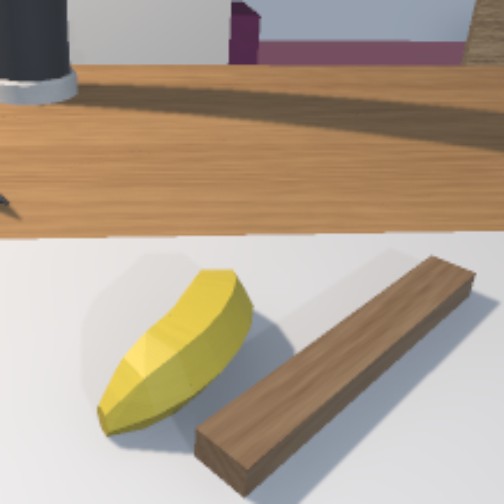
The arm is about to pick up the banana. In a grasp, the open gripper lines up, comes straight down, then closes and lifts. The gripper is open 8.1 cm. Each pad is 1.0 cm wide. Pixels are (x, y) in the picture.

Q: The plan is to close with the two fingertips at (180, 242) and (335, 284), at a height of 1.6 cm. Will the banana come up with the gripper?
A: No.
